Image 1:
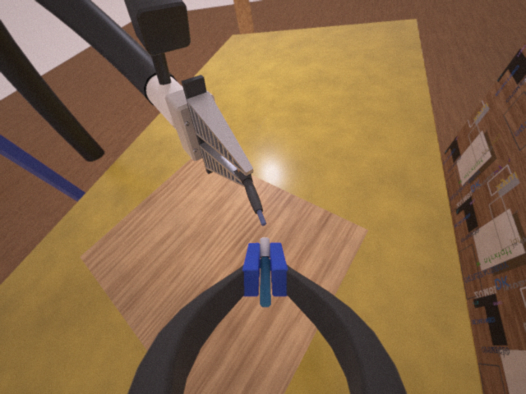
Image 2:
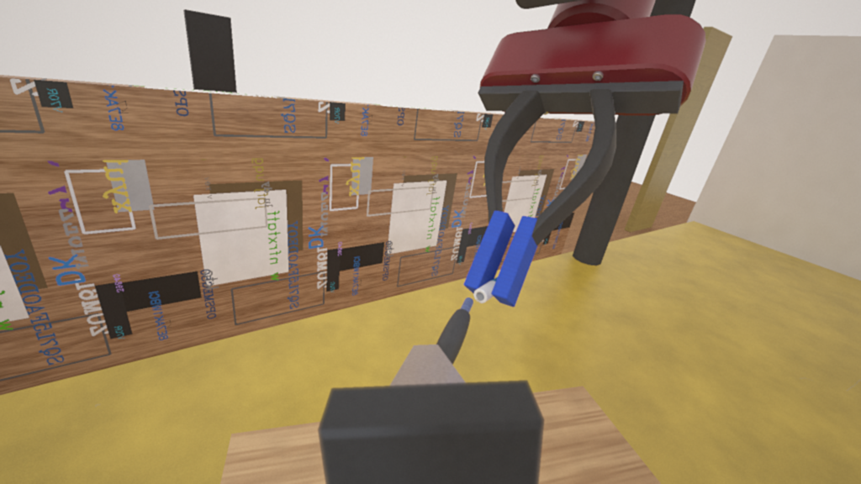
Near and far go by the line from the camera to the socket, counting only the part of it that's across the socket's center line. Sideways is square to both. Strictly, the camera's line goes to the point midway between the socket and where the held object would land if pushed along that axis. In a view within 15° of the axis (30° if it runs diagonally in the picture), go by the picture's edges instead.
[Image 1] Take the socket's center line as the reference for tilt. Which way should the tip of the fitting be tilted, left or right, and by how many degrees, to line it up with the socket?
Left, 18 degrees

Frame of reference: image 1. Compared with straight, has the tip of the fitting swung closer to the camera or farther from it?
closer

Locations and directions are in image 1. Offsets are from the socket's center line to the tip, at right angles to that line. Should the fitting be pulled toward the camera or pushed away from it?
pushed

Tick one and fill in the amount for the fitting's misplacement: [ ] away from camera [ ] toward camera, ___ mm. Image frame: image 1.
Toward camera, 1.7 mm
